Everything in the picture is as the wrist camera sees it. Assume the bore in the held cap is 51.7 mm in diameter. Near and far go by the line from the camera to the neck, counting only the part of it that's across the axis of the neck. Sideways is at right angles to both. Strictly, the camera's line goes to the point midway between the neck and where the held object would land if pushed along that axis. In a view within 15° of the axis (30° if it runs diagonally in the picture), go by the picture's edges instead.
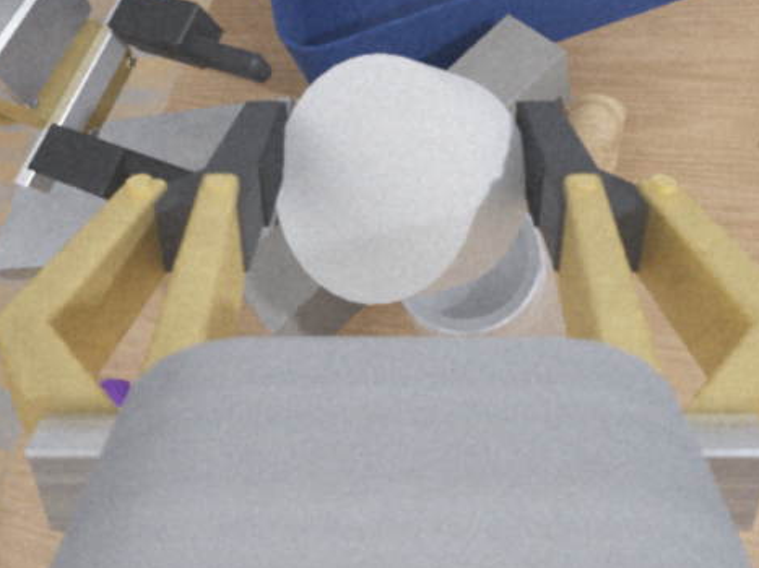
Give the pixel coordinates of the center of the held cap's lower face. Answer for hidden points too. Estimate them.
[429, 178]

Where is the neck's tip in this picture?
[464, 254]

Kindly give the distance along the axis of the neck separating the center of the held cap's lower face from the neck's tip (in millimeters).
56.7 mm

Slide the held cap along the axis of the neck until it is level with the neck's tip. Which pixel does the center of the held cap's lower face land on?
[465, 254]

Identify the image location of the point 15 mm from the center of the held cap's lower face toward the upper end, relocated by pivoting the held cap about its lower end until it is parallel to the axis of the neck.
[416, 151]

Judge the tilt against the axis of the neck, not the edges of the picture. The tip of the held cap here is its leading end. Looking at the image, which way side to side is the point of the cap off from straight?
Right

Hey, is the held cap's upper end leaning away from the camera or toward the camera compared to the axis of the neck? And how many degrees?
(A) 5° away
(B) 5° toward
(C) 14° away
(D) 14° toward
D

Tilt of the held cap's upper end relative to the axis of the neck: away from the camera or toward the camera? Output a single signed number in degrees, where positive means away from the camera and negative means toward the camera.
-14
